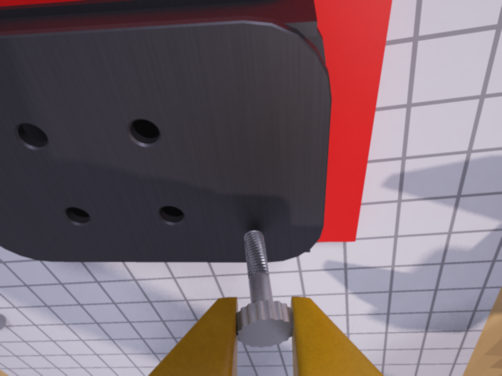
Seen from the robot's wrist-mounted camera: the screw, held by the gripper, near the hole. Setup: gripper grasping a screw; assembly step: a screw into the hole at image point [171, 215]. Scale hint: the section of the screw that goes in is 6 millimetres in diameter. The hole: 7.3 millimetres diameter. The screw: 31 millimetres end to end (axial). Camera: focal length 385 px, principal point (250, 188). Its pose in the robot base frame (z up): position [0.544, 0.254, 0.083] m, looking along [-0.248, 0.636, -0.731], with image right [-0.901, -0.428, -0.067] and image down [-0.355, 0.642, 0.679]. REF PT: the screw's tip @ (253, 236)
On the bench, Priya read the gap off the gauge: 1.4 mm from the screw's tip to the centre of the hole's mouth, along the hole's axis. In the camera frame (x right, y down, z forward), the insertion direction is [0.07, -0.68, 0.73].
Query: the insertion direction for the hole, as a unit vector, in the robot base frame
[0.00, 0.00, -1.00]

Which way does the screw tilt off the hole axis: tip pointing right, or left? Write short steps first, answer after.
Tip at (253, 236)
30 mm back along its center line: (265, 330)
If it were straight, that would be at (246, 331)
The difference has a component of 19.0 px right
At about 4.07 px/mm, that's 19.0 / 4.07 = 4.7 mm
Its tail end leans asin(4.7 / 30) = 9° that way, so its tip points left
Answer: Left

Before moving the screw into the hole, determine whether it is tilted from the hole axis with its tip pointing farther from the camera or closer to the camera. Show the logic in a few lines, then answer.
Tip at (253, 236)
30 mm back along its center line: (265, 330)
If it were straight, that would be at (246, 331)
The difference has a component of 2.0 px closer to the camera
At about 2.04 px/mm, that's 2.0 / 2.04 = 1.0 mm
Its tail end leans asin(1.0 / 30) = 2° that way, so its tip points farther from the camera
Answer: Farther

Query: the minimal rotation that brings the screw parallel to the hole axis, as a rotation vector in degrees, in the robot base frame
[-4, 8, 0]

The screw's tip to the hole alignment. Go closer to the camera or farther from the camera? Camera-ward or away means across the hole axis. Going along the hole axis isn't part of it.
Closer

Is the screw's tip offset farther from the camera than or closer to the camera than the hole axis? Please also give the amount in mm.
Farther, 1.0 mm

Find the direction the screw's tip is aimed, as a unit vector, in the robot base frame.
[0.14, 0.07, -0.99]

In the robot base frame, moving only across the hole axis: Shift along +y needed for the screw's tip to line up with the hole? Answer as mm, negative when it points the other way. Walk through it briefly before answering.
Move right ≈ -25.2 mm, along [-0.97, -0.25, 0.00]
Move farther from the camera ≈ -1.0 mm, along [-0.25, 0.97, 0.00]
y: -25.2 × -0.25 + -1.0 × 0.97 = 5.3 mm
Answer: 5.3
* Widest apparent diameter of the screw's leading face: 19 px
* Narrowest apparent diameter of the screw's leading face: 12 px
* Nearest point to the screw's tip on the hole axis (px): (170, 219)
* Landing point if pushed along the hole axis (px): (253, 232)
